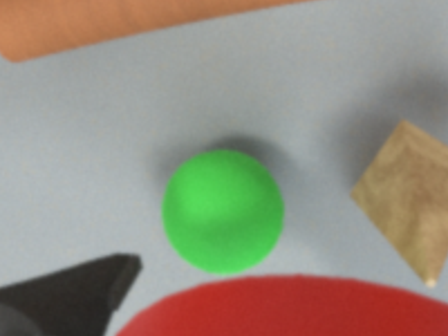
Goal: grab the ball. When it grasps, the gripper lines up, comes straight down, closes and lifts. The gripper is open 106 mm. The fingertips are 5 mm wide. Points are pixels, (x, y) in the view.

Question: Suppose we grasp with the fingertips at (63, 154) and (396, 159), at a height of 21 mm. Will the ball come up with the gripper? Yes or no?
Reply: No
